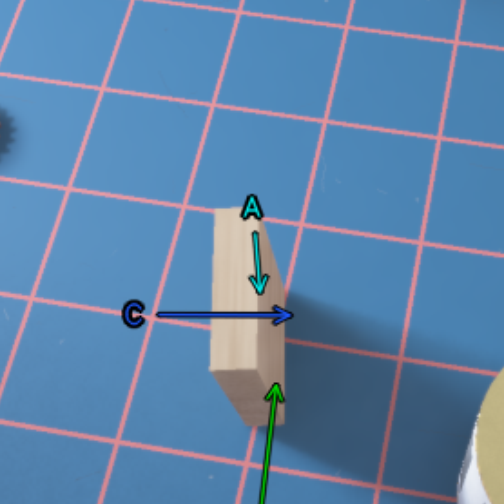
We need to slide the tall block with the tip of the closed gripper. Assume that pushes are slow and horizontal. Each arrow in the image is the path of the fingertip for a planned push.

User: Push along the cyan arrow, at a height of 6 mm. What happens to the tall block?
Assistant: It slides along with almost no turn.
